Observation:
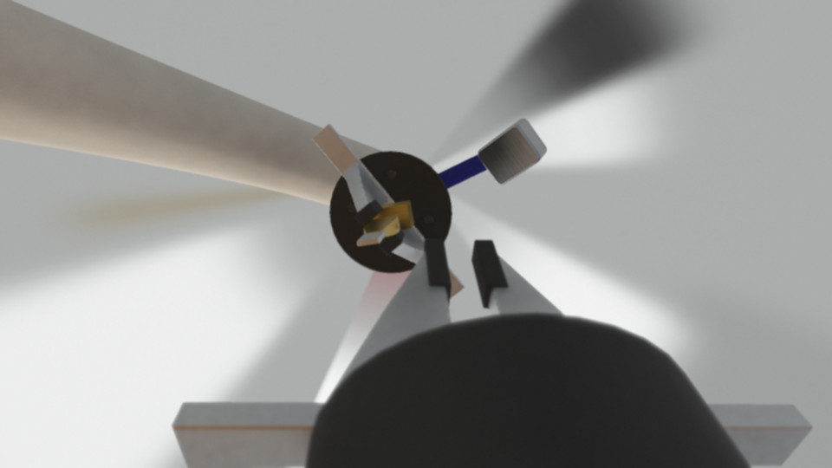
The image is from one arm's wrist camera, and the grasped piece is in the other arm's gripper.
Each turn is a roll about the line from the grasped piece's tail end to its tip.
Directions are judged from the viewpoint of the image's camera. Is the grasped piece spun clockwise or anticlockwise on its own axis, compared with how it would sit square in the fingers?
clockwise

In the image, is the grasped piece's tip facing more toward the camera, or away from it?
toward

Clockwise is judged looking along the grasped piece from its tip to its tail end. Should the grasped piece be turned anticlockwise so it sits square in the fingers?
yes
